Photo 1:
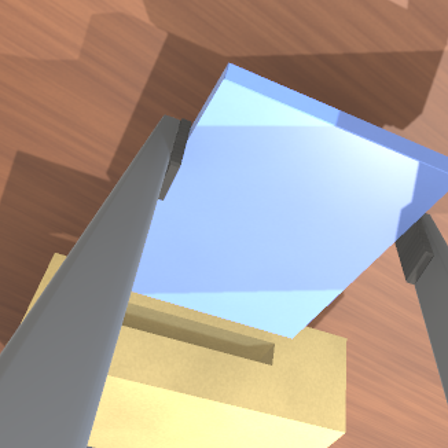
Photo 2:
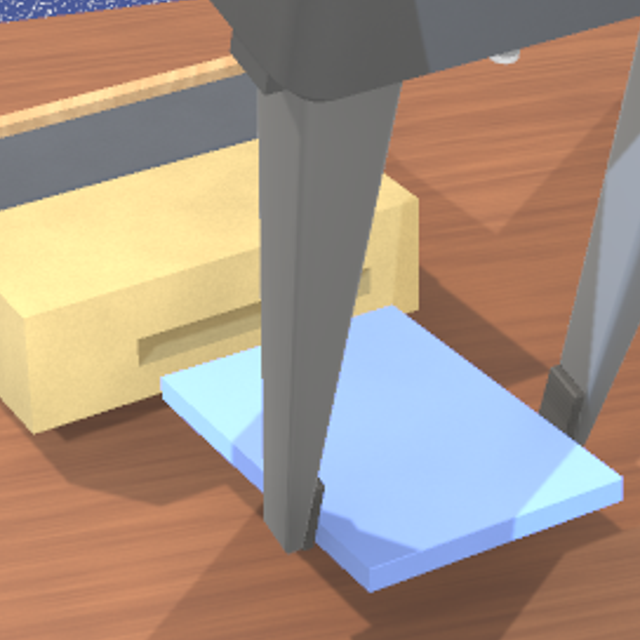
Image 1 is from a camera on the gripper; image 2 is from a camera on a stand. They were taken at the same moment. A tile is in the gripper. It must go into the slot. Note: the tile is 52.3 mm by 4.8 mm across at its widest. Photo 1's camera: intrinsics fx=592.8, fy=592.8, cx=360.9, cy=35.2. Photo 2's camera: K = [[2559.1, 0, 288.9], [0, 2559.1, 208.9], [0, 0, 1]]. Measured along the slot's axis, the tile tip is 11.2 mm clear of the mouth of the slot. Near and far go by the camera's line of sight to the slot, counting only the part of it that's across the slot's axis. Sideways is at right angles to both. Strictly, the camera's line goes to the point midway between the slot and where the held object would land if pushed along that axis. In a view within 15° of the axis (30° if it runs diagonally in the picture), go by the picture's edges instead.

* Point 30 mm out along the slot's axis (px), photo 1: (225, 271)

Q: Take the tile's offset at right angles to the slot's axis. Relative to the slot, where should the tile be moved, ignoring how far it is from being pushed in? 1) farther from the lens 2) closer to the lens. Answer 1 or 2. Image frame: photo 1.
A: 2

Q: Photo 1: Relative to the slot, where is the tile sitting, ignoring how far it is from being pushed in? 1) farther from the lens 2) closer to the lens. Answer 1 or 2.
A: 1
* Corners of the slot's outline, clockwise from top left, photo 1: (88, 291), (274, 343), (272, 365), (79, 313)
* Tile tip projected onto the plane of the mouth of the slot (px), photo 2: (251, 326)
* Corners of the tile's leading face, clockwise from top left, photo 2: (160, 376), (392, 304), (392, 325), (161, 398)
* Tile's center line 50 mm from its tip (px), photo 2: (412, 461)

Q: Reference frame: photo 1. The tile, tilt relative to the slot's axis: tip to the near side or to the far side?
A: Far side

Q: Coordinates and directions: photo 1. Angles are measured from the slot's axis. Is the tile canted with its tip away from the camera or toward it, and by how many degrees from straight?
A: Tip away from the camera, 2.2°
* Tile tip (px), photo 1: (204, 303)
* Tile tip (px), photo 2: (279, 350)
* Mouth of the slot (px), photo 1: (183, 329)

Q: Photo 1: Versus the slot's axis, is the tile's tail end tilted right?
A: Yes

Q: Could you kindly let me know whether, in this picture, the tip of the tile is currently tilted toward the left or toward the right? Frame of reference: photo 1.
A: The tip is tilted toward the left.
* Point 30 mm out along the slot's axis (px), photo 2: (334, 383)
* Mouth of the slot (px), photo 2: (257, 315)
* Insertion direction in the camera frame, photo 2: [-0.50, -0.40, 0.77]
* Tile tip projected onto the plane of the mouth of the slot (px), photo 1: (189, 323)
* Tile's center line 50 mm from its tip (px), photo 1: (286, 201)

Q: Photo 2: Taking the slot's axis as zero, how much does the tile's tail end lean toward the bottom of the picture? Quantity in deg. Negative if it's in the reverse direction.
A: -1.1

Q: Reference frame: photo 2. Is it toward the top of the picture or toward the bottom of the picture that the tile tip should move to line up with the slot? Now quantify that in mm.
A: Up, 2.3 mm

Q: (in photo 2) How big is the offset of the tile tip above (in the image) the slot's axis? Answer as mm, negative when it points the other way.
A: -2.3
